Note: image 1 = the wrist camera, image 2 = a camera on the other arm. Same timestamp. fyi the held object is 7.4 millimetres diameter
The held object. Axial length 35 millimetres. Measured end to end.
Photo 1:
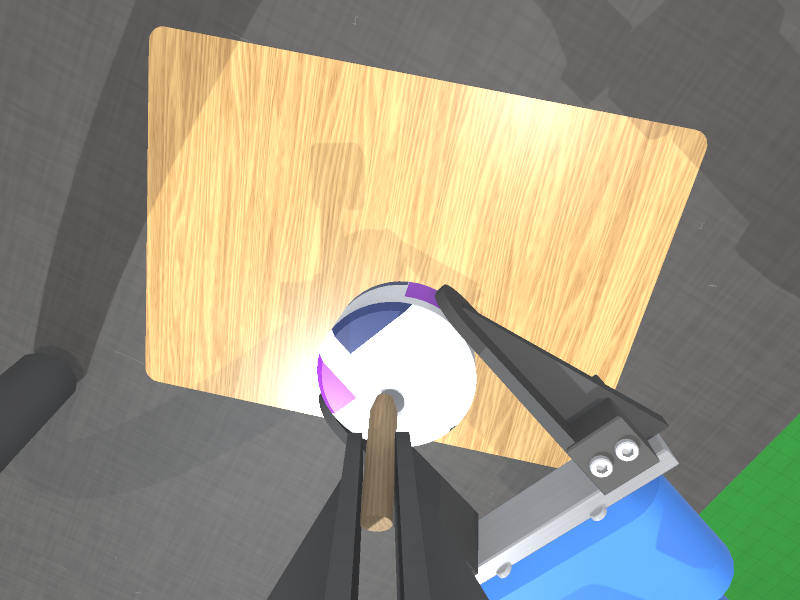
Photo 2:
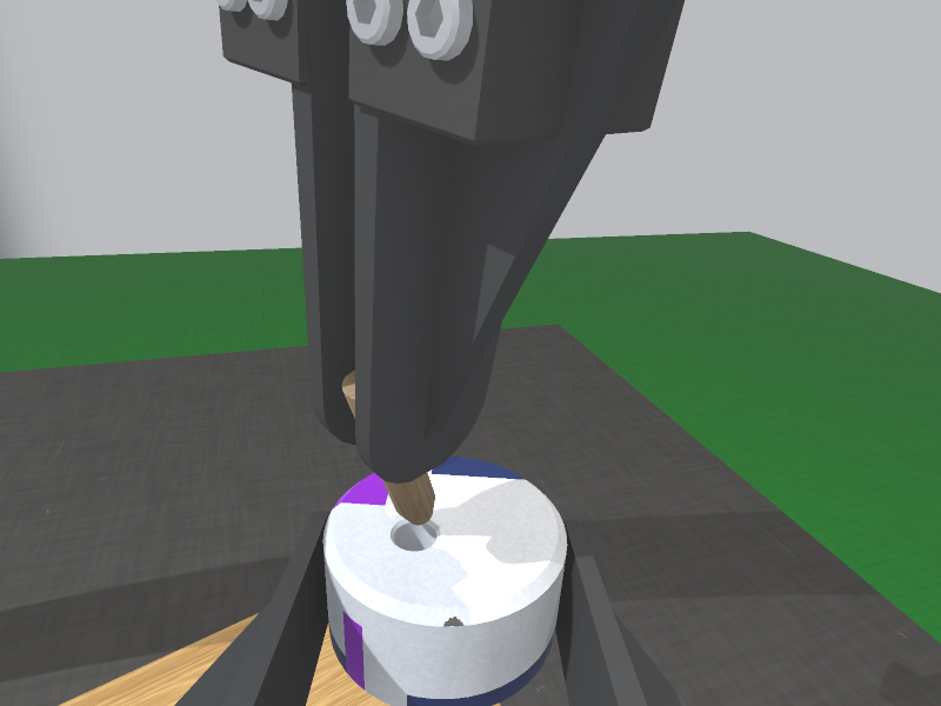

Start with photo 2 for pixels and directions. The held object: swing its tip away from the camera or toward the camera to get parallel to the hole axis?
toward

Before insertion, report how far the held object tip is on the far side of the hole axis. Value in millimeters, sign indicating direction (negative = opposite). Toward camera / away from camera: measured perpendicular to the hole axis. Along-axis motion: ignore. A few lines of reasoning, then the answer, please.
Photo 2: tip at (420, 513), hole at (415, 533)
Photo 1: tip at (384, 399), hole at (390, 402)
Let g be the gap along the axis, d the offset away from photo 2's camera, and s the offset to the right in photo 2
s ≈ 0.8 mm
In photo 2 it looks 3.5 mm out along the axis: 0.75 g + 0.66 d = 3.5
In photo 1 it looks -0.6 mm out along the axis: 0.51 g - 0.43 d - 0.75 s = -0.6
Solving: g = 2.3 mm, d = 2.7 mm
=> 2.7

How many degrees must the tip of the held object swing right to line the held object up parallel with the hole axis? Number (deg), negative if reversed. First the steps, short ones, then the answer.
Tip at (420, 513)
10 mm back along its center line: (407, 481)
If it were straight, that would be at (420, 467)
The difference has a component of 12.9 px left
At about 5.79 px/mm, that's 12.9 / 5.79 = 2.2 mm
Its back end leans asin(2.2 / 10) = 13° that way, so its tip points right
=> -13

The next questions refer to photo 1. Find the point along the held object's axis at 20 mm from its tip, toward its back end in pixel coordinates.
(380, 463)

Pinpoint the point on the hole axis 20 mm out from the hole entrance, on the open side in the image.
(380, 444)

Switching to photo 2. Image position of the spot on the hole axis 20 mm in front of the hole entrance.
(416, 438)

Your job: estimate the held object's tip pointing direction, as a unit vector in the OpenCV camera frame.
[0.16, 0.73, 0.67]

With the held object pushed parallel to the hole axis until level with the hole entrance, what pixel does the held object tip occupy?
(419, 523)

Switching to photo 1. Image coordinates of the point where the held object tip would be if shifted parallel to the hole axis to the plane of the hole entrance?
(385, 395)

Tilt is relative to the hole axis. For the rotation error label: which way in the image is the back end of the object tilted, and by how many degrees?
Right, 9°

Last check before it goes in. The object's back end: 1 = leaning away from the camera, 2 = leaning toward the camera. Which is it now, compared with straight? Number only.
1

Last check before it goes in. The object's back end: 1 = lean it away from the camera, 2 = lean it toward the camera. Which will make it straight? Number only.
2
